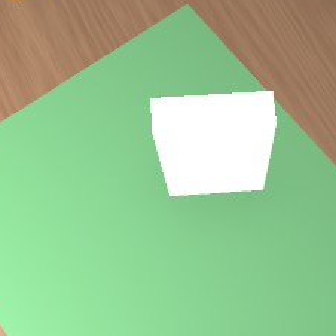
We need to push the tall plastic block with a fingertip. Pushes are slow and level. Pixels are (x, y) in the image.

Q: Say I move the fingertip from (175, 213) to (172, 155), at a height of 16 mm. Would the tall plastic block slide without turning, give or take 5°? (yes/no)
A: no

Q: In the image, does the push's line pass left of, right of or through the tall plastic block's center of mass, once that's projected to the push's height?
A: Left of it

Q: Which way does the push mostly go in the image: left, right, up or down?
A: up
